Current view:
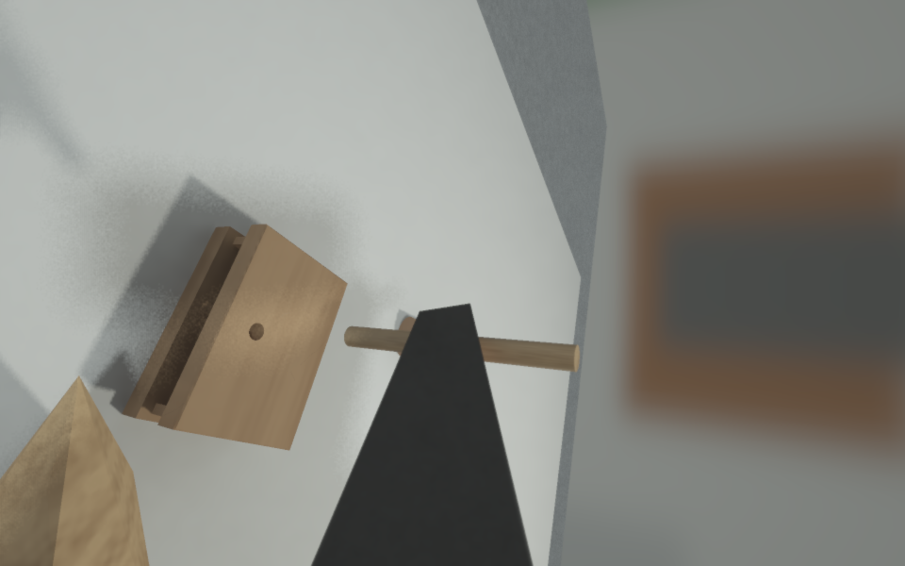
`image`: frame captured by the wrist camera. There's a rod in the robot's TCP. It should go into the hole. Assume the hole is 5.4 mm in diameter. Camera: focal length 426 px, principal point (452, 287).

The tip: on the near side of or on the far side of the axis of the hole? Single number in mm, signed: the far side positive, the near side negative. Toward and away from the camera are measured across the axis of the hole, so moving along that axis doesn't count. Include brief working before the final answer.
Tip at (350, 336), hole at (256, 331)
Gap along the axis ≈ 44.1 mm
Pushed straight in, it lands at (233, 324)
Its miss has a component of 24.0 px to the near side
Scale that way ≈ 2.94 px/mm
Offset = 24.0 / 2.94 = 8.2 mm
=> -8.2

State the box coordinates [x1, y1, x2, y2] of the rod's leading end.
[343, 326, 357, 346]

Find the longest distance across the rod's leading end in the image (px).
21 px

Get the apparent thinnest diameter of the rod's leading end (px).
14 px

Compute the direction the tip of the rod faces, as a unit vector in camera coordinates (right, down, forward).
[-0.89, -0.02, 0.46]

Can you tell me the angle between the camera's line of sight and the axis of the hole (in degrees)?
38°

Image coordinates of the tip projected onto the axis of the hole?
(371, 343)

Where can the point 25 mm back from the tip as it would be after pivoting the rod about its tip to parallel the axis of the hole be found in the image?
(440, 345)
